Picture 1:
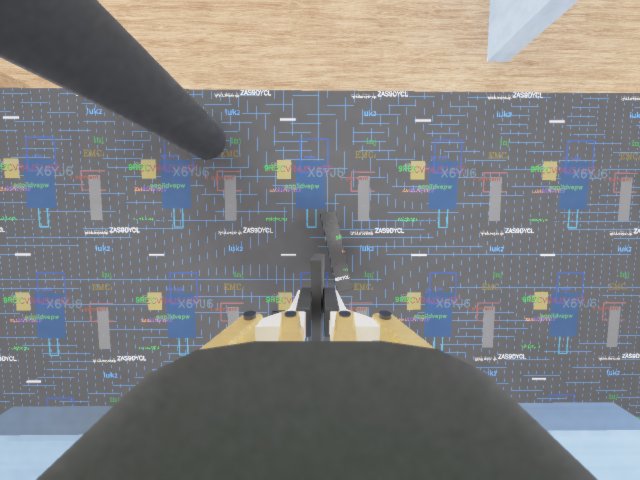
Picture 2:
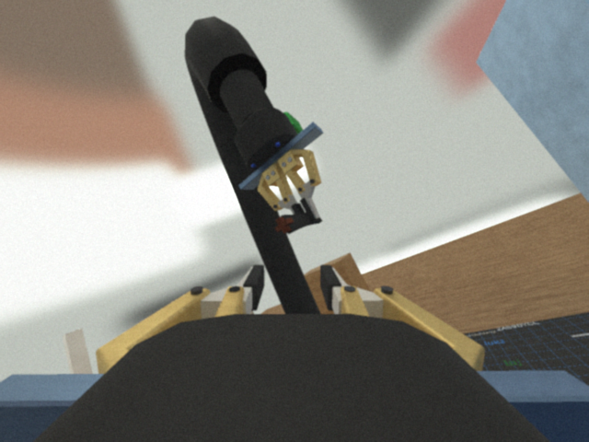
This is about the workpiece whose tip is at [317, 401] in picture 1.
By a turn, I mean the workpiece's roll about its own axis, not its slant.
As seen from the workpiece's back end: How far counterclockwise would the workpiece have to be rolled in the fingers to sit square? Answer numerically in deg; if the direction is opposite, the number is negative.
7

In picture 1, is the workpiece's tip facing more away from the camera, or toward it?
away

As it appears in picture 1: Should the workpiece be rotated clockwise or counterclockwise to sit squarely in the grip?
counterclockwise

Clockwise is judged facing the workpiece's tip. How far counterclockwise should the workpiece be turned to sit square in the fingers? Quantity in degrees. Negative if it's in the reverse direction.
-7

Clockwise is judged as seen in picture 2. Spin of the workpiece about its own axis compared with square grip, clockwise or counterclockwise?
counterclockwise
